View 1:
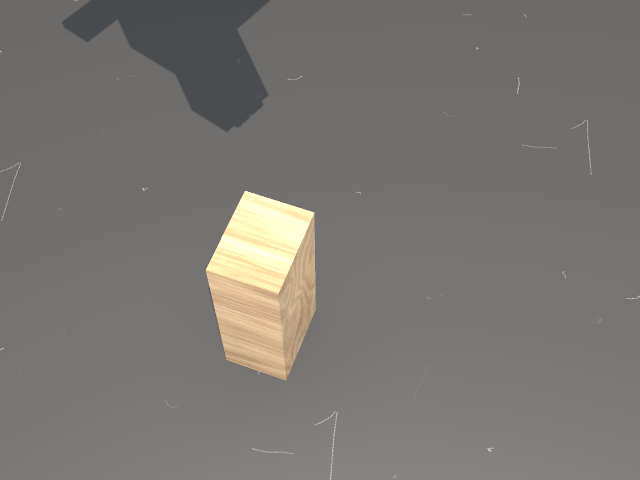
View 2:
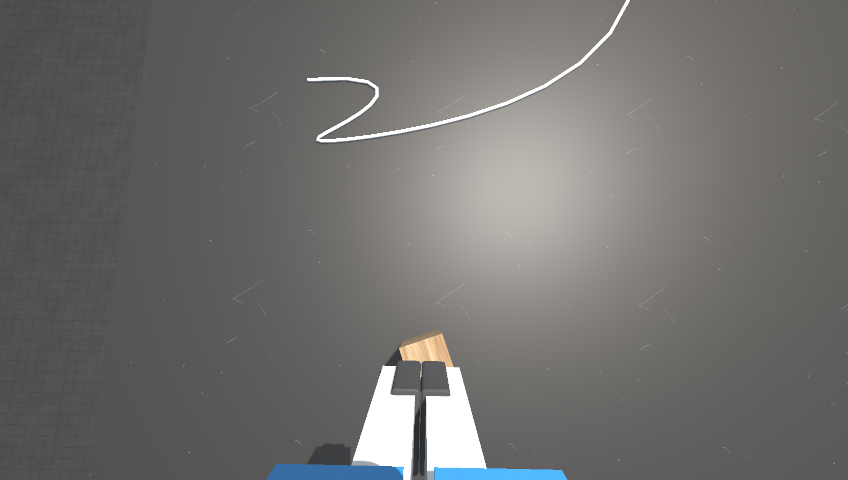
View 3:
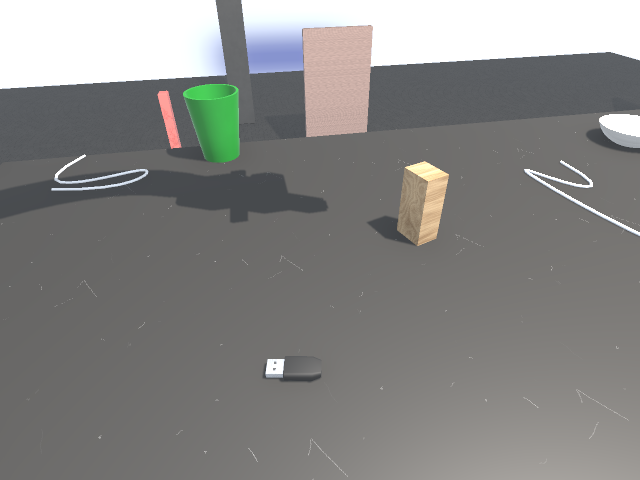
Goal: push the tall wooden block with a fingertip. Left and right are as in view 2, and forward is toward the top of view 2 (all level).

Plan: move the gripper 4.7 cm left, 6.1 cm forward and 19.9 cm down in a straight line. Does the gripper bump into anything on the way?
No
